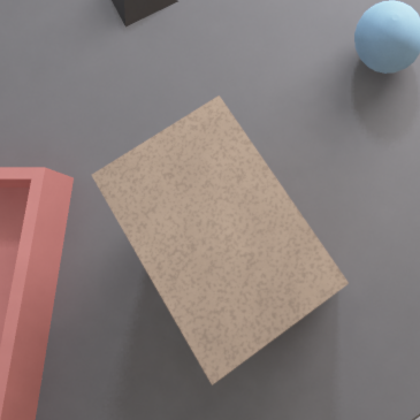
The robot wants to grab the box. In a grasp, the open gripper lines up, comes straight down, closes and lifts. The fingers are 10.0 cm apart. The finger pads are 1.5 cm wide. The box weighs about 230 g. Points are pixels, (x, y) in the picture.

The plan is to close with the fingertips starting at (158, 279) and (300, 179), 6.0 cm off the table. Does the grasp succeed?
Yes.
